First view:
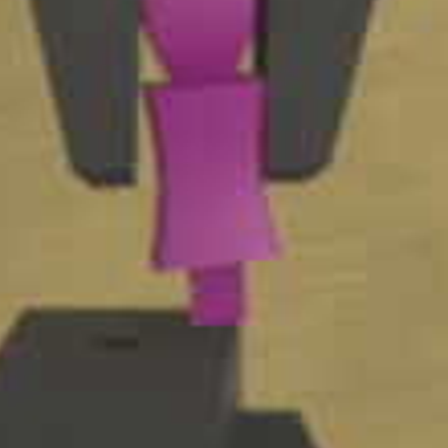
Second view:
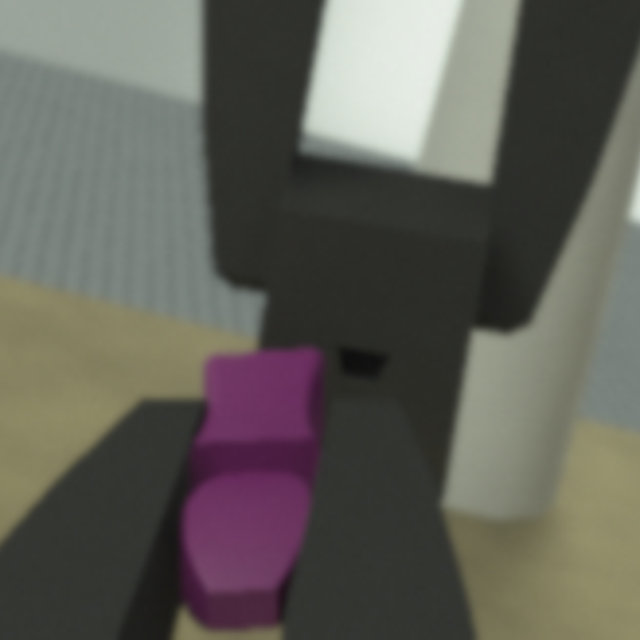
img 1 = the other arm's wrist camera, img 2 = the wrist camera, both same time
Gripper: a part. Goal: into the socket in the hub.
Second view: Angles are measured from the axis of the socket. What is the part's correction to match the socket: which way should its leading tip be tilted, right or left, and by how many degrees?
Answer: Right, 5 degrees

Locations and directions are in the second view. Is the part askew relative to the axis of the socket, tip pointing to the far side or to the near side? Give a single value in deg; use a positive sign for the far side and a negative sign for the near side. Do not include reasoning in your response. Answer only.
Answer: -1

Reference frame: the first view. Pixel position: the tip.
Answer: (218, 320)

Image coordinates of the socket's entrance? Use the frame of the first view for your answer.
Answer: (116, 342)

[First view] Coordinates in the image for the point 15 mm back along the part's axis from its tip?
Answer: (206, 145)

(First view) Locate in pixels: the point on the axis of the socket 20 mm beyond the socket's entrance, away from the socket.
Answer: (121, 109)

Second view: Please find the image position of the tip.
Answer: (267, 368)

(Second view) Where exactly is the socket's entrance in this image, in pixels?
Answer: (361, 365)

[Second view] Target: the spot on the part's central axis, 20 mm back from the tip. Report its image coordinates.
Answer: (255, 486)

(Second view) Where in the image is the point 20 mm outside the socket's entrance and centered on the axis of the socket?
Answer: (342, 472)

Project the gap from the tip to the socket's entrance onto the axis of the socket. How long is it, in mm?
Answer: 1.6 mm

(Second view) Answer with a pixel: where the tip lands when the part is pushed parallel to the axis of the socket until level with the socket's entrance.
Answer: (269, 360)

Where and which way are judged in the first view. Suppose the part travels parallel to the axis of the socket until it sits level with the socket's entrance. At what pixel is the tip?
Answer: (218, 339)
